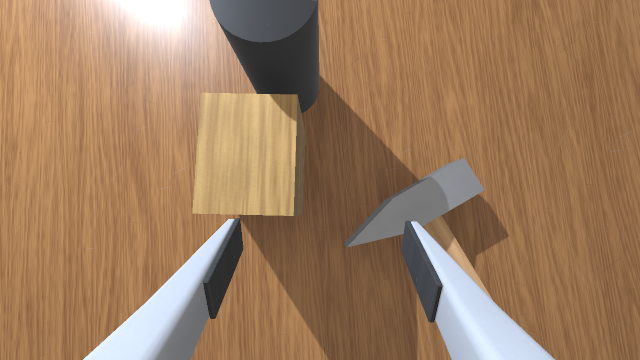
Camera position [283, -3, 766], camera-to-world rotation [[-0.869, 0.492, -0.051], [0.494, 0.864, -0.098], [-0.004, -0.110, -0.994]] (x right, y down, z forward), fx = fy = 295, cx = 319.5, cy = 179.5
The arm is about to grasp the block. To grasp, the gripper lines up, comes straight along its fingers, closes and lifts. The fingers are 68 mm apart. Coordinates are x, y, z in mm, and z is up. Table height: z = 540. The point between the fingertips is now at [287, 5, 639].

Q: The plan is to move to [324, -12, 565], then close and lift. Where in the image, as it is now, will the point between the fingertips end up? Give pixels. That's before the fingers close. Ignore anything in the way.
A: [262, 231]

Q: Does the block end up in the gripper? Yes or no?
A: No

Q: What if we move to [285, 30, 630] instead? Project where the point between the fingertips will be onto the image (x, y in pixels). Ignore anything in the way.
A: [354, 278]

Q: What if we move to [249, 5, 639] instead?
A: [399, 189]
